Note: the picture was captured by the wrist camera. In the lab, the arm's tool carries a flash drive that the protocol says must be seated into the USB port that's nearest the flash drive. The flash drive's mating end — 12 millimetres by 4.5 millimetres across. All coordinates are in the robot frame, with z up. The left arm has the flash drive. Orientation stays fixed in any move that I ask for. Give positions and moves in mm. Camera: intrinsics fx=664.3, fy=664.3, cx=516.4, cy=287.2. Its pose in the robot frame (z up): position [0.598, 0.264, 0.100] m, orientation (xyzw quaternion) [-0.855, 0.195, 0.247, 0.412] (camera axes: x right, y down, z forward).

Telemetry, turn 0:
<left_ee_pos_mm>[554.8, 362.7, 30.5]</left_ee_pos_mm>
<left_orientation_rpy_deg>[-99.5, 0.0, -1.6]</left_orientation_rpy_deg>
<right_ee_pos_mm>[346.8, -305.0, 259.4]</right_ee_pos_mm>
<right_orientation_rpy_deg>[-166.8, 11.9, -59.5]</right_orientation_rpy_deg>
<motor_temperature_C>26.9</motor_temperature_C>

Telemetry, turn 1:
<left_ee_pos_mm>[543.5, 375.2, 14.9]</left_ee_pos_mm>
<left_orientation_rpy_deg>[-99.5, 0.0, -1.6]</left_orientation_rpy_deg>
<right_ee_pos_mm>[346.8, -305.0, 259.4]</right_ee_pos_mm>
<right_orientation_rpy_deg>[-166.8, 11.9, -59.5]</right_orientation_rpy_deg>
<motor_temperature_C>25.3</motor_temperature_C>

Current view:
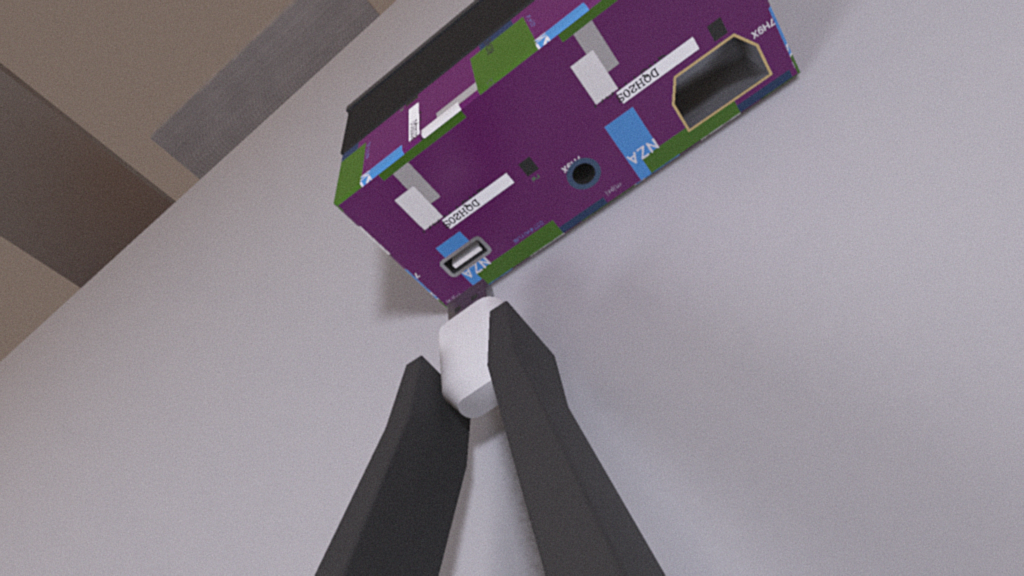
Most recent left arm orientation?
[-99.5, 0.0, -1.6]
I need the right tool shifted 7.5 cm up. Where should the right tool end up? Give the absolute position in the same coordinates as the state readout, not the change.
[346.8, -305.0, 334.4]
